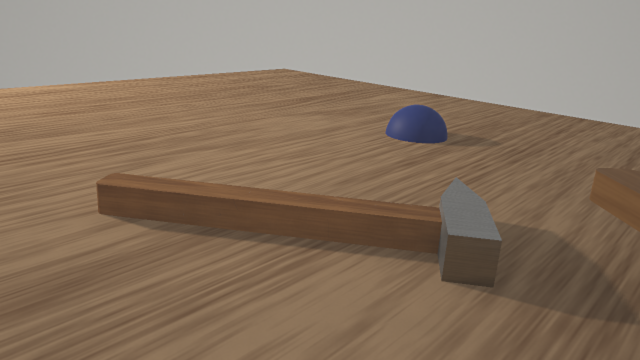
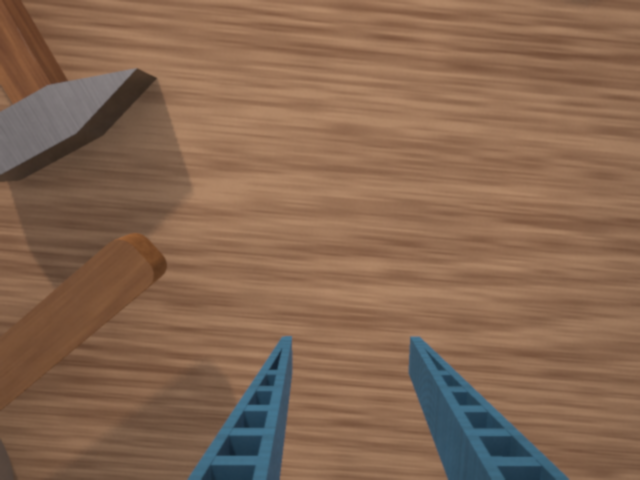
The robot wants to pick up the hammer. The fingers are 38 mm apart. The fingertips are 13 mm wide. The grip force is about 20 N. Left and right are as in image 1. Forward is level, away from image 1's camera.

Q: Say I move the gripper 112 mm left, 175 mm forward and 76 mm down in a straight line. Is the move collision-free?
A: No.
